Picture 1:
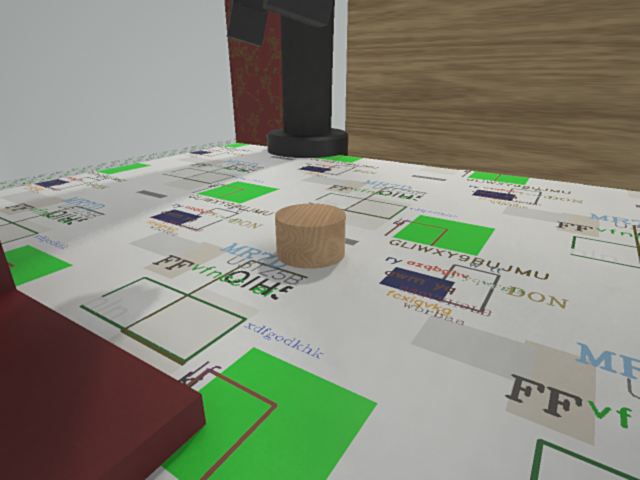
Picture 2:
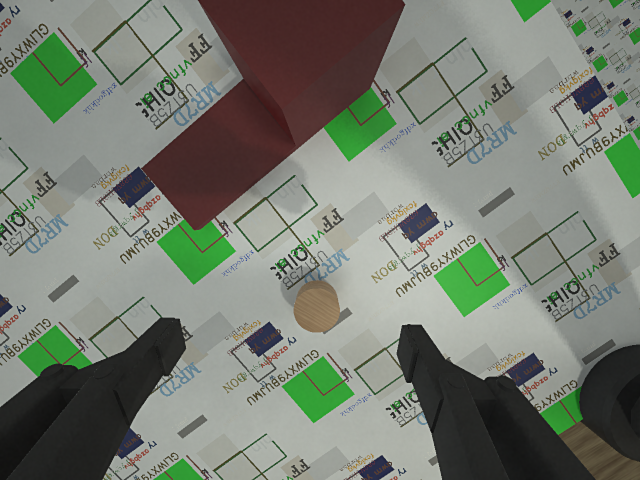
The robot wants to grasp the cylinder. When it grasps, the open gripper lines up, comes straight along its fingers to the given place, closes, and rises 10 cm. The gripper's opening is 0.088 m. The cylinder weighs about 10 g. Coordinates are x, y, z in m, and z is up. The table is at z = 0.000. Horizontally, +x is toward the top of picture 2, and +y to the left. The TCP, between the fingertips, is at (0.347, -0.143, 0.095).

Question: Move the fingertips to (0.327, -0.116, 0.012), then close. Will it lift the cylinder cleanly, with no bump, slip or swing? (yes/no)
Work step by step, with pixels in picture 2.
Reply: Open fingertips: (208, 304) and (326, 307)
Their height above the table: 0.012 m
Way in: a finger hits the cylinder at (333, 326).
Answer: no

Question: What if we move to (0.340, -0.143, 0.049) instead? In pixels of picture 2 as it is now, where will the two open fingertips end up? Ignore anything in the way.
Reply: (225, 307) and (374, 311)

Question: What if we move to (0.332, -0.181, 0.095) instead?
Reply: (278, 368) and (489, 373)
